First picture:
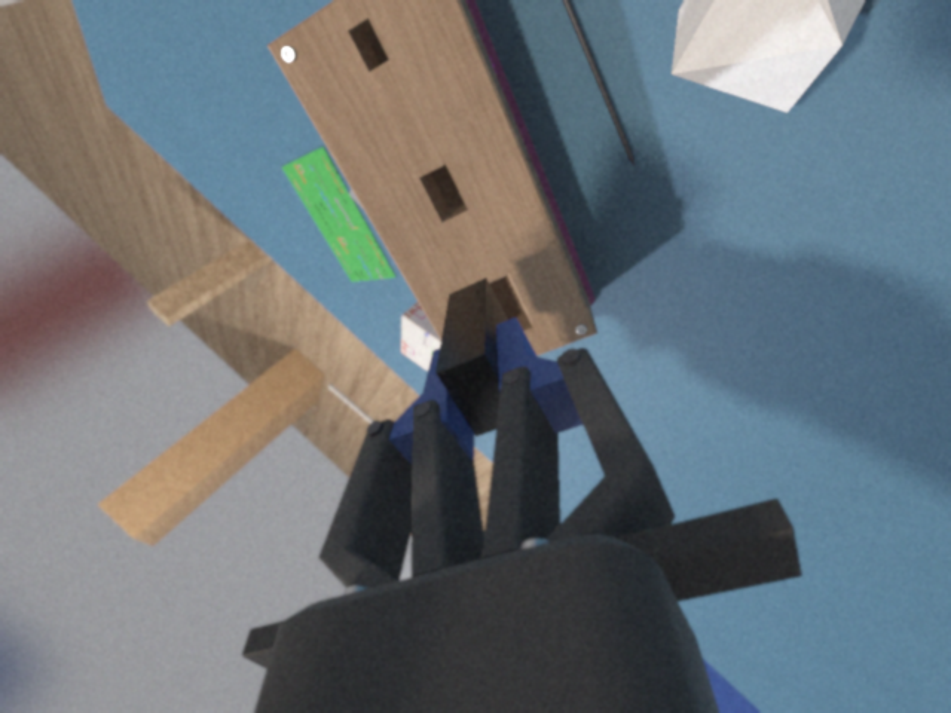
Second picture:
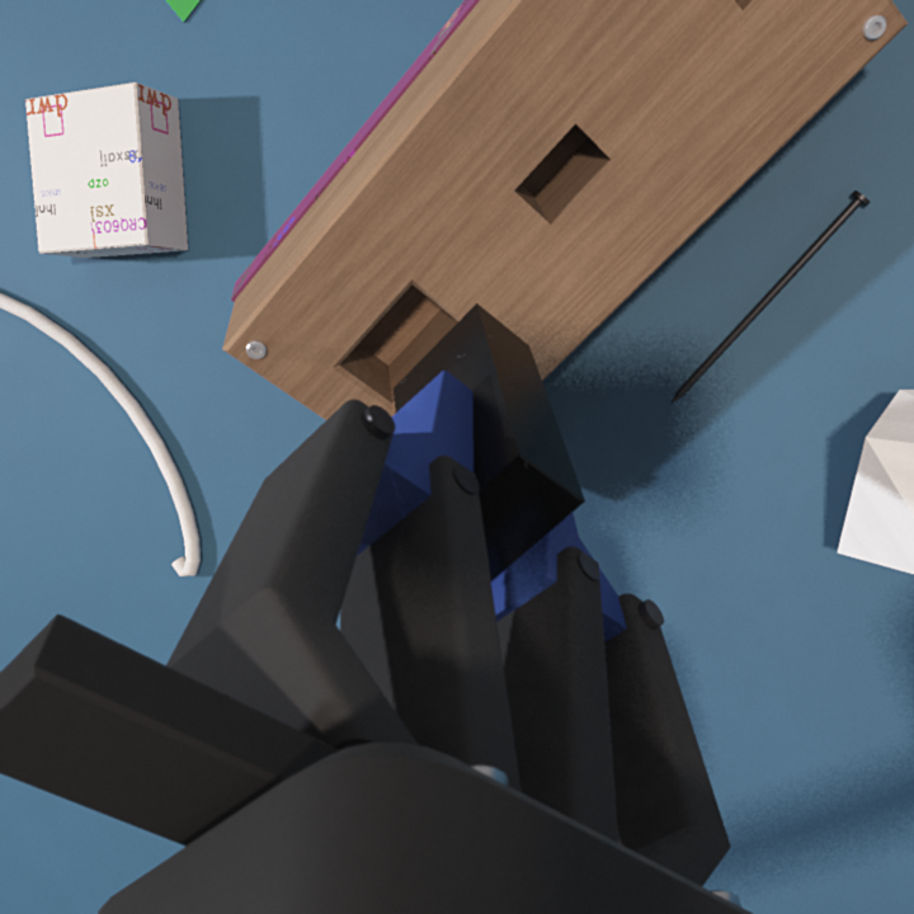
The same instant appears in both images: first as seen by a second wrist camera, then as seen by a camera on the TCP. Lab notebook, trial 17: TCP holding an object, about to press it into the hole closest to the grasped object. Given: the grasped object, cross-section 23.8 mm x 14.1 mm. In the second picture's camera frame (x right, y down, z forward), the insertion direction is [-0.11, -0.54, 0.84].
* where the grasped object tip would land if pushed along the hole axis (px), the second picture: (445, 303)
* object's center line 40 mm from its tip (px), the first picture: (480, 379)
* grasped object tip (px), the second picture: (460, 366)
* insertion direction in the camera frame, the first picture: [0.07, -0.52, 0.85]
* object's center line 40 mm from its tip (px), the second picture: (488, 493)
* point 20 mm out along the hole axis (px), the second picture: (407, 389)
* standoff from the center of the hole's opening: 31.0 mm
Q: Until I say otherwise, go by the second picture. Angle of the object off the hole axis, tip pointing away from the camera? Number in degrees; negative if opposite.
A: -3
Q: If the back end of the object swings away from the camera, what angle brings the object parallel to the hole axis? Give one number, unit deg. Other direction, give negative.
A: -3
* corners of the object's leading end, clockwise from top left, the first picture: (449, 293), (486, 276), (515, 333), (479, 348)
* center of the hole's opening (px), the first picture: (502, 310)
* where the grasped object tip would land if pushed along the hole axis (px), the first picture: (488, 280)
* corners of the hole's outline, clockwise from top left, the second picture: (412, 286), (465, 329), (392, 405), (339, 367)
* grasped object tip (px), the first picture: (483, 314)
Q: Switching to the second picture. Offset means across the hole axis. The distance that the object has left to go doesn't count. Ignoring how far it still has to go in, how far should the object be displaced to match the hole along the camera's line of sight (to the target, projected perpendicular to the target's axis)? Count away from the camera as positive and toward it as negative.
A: +9.0 mm
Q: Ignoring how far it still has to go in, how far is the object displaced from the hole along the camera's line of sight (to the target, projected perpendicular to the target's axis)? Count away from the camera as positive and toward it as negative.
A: -9.0 mm
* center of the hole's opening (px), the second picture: (402, 348)
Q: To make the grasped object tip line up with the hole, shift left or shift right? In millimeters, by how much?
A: left, 11.4 mm
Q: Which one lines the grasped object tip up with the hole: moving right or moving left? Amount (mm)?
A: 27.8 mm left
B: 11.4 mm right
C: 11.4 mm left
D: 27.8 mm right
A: C
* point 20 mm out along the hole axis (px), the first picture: (500, 333)
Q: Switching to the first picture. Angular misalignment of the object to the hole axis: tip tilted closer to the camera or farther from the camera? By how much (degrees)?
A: closer, 1°
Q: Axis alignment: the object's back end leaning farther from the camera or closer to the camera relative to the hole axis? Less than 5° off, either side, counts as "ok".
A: ok
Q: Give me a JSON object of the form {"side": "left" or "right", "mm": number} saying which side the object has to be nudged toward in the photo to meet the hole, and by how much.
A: {"side": "right", "mm": 7.2}
